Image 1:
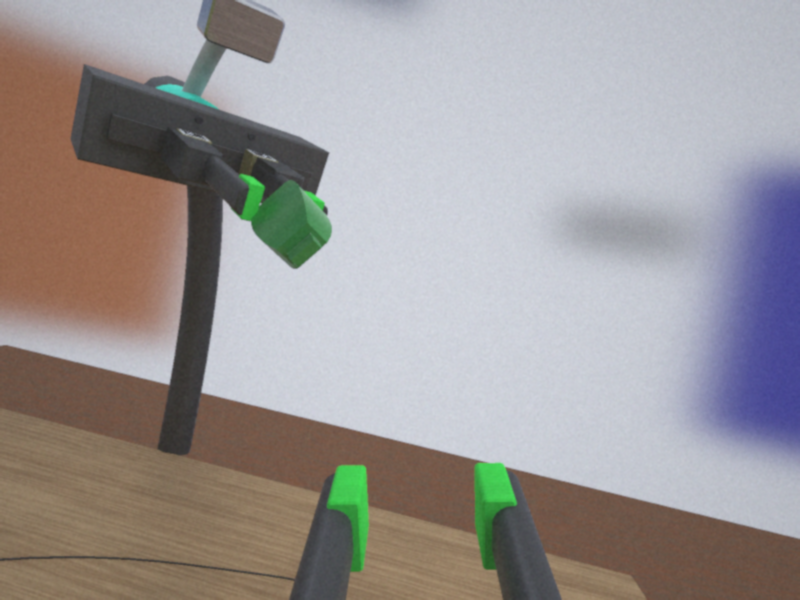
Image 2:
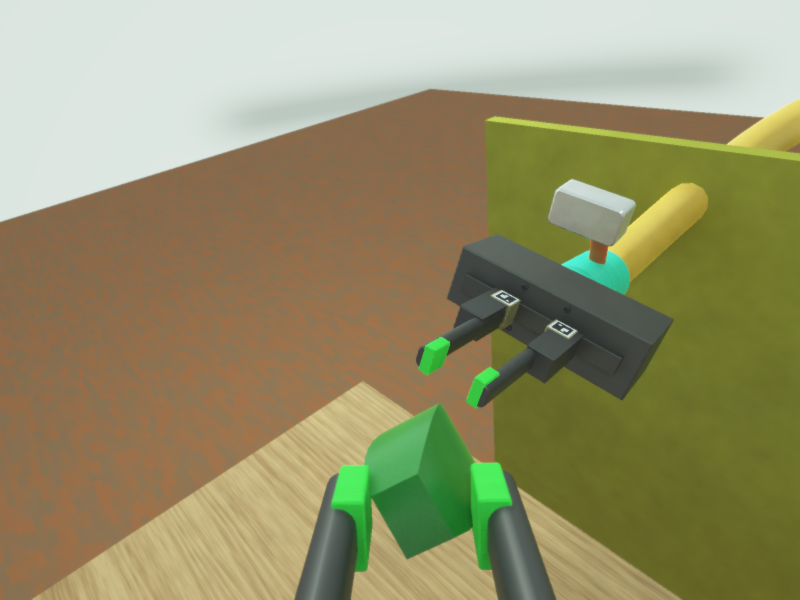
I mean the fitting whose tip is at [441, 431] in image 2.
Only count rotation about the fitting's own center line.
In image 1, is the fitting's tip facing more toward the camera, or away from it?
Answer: toward

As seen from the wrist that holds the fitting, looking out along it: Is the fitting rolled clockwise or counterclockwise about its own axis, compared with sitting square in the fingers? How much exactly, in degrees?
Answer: counterclockwise, 28.8 deg

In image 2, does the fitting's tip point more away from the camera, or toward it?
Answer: away
